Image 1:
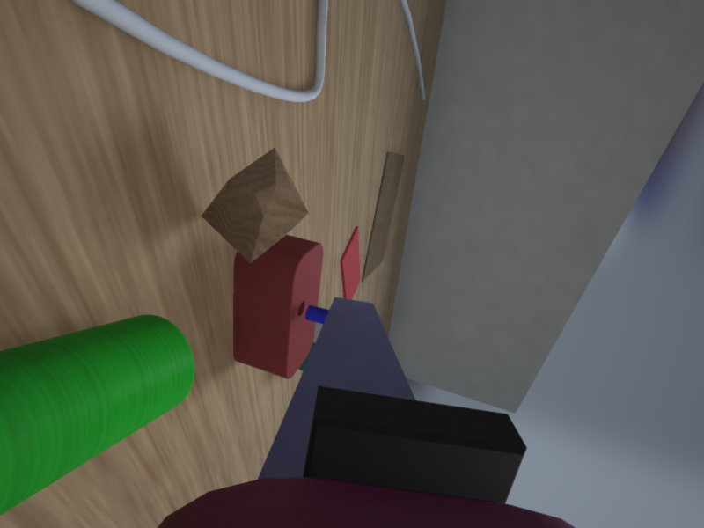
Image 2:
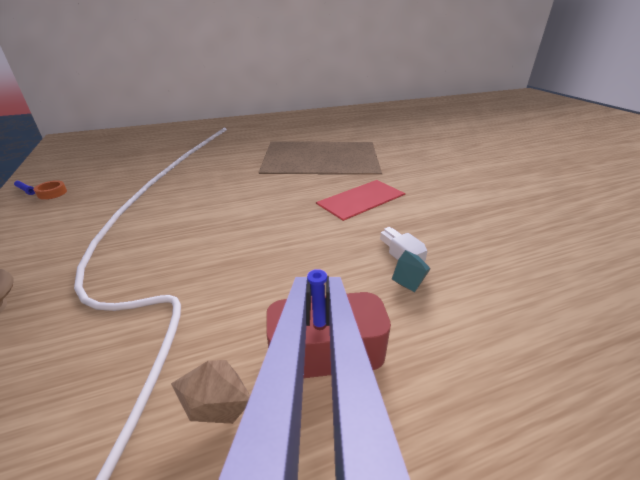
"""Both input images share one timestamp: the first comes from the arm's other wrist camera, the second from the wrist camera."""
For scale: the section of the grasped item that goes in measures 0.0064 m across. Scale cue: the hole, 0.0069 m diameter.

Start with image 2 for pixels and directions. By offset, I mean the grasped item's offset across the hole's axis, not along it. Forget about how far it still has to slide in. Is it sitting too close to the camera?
Yes
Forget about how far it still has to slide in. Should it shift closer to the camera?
No
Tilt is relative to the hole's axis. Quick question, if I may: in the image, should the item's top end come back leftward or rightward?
It should come back 2° rightward.
